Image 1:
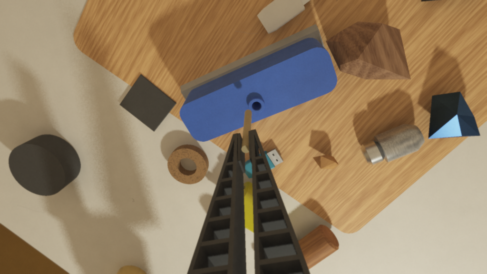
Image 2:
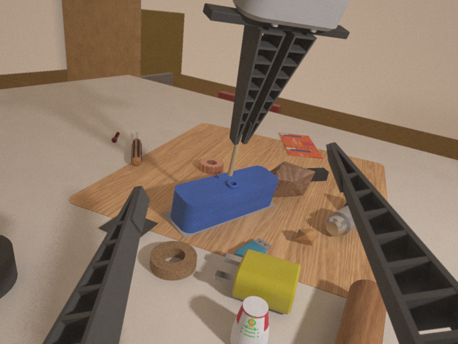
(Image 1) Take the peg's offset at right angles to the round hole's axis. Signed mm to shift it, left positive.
-5.6 mm

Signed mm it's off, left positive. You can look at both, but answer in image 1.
5.6 mm

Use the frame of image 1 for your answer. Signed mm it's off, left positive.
5.6 mm
